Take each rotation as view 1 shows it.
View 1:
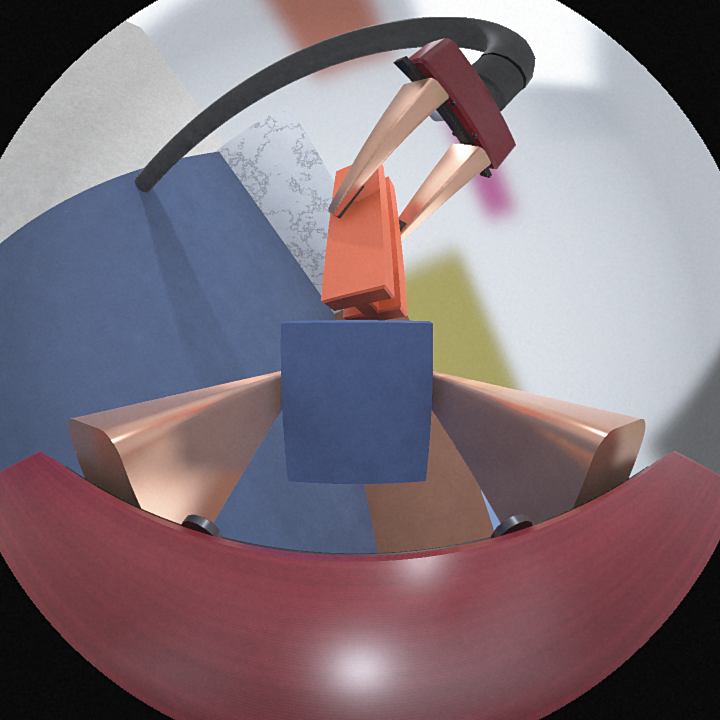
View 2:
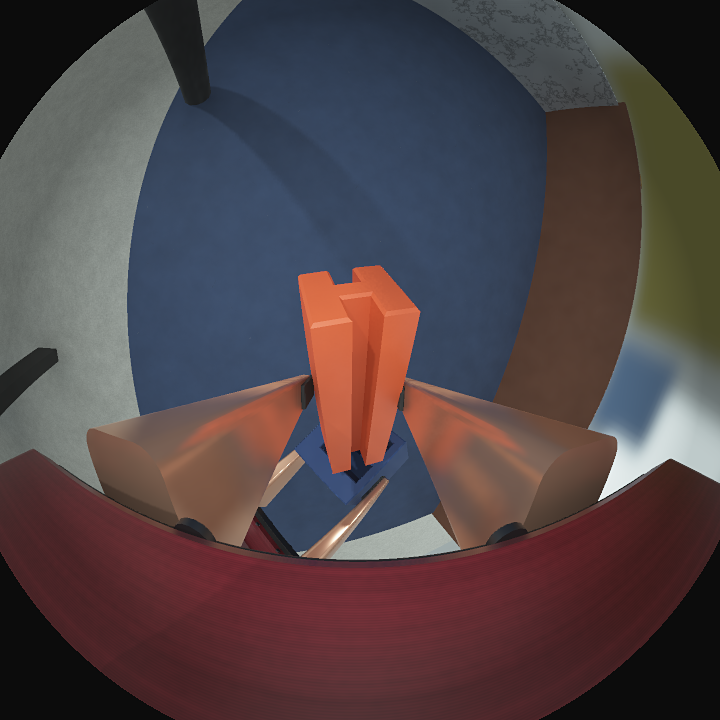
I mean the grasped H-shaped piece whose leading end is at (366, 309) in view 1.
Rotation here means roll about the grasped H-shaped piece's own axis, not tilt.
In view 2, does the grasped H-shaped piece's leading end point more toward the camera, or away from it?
Away
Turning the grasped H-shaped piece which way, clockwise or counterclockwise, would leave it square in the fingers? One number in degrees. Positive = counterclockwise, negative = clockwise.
17
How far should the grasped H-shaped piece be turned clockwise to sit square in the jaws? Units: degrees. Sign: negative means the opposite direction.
-17
